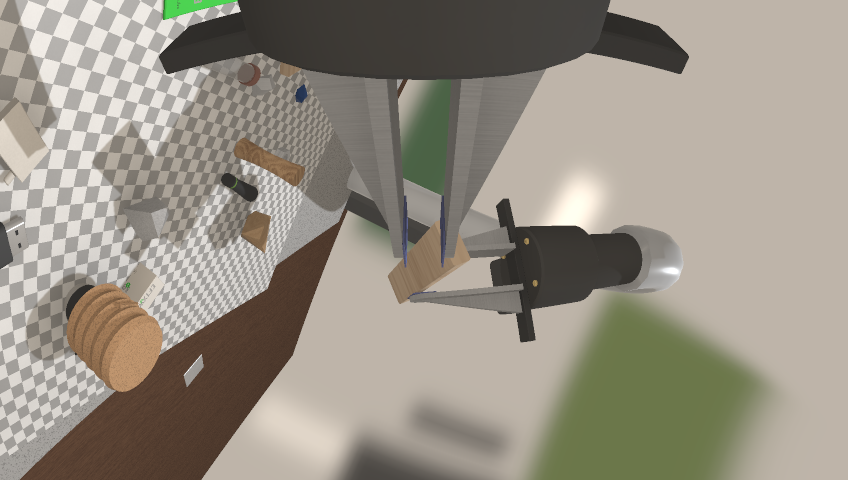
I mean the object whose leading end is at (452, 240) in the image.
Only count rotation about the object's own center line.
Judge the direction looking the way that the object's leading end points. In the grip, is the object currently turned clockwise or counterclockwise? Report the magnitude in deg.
clockwise, 17 degrees
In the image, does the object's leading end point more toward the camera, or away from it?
toward
